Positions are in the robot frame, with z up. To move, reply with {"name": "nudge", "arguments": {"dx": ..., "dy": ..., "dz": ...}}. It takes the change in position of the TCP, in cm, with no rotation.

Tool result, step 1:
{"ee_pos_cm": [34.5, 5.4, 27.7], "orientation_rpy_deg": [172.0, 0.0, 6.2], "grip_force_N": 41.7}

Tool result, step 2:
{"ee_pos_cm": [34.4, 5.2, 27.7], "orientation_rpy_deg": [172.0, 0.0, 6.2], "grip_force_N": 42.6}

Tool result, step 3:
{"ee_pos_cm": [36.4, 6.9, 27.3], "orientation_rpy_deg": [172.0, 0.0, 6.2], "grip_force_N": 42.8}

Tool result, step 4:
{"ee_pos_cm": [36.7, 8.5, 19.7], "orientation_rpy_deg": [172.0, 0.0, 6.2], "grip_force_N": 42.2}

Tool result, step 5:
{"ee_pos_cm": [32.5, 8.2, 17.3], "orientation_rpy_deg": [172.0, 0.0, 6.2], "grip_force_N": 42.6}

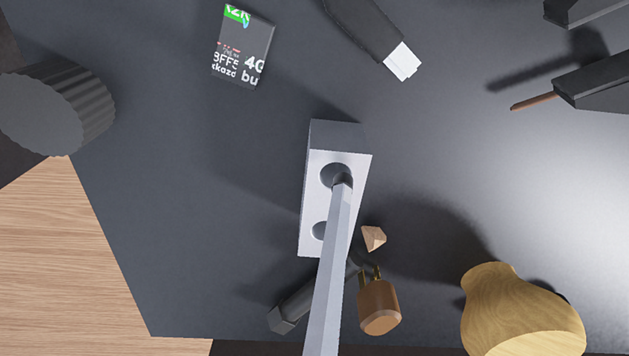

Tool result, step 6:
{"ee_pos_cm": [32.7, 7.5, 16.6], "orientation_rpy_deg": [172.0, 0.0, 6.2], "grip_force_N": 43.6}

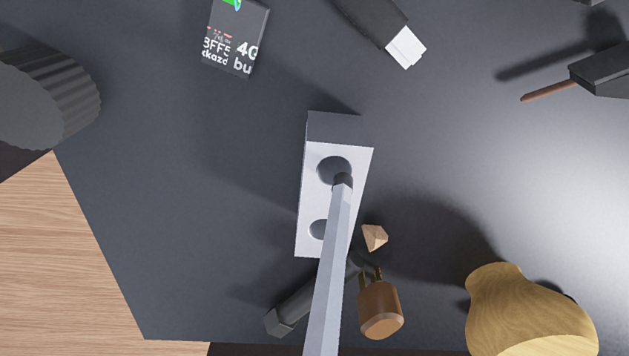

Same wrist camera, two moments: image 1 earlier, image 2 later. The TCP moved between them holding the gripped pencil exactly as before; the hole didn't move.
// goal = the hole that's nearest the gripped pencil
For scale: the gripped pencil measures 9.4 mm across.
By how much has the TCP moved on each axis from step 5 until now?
[0.2, -0.7, -0.7]
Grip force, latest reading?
43.6 N
